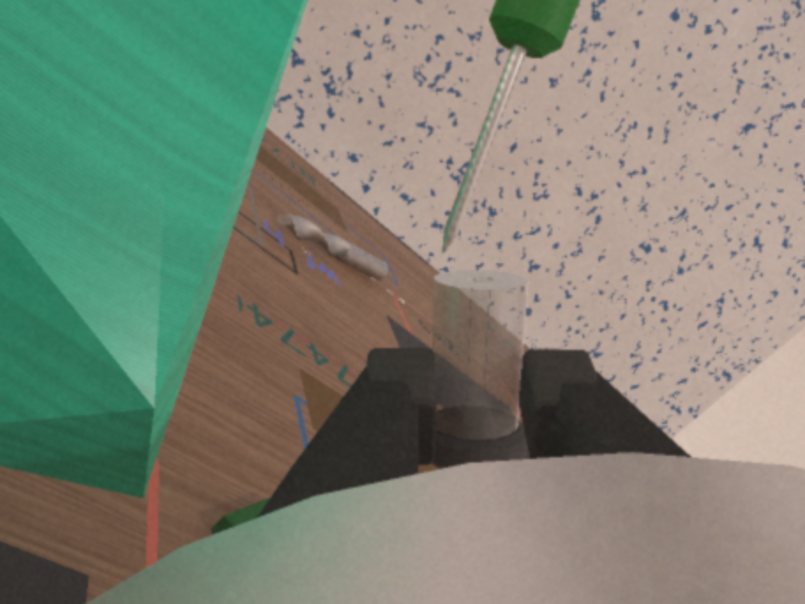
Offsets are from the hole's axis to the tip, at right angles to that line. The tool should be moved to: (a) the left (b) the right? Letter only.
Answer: b
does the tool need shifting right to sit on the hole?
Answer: yes
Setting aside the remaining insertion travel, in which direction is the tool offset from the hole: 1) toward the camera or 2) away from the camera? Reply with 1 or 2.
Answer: 2
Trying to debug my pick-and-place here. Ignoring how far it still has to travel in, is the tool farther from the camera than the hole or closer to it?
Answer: Farther
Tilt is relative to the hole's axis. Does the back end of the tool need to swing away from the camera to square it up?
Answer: No
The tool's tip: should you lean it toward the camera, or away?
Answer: away
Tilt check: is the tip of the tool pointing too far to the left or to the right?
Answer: left
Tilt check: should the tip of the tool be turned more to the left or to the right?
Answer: right
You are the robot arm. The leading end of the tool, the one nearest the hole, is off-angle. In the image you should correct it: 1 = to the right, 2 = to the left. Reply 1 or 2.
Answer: 1
